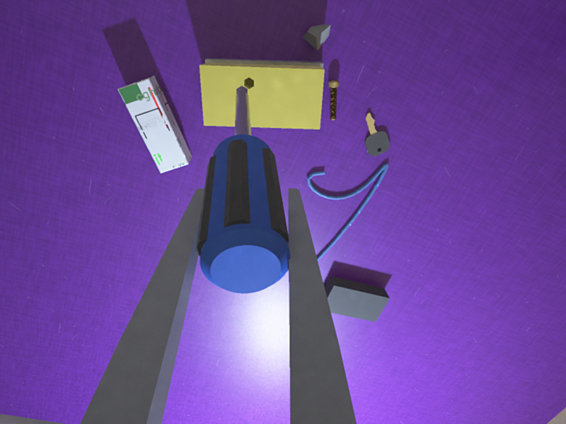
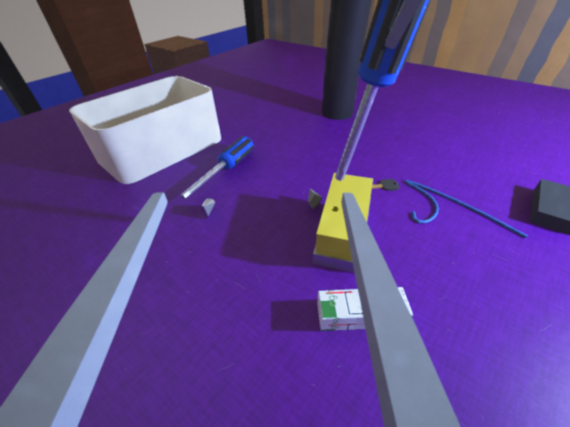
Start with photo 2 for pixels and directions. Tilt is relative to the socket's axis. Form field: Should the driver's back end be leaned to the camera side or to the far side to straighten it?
The back end should be leaned 5° to the camera side.
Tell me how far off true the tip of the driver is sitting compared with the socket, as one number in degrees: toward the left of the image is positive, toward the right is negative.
11°
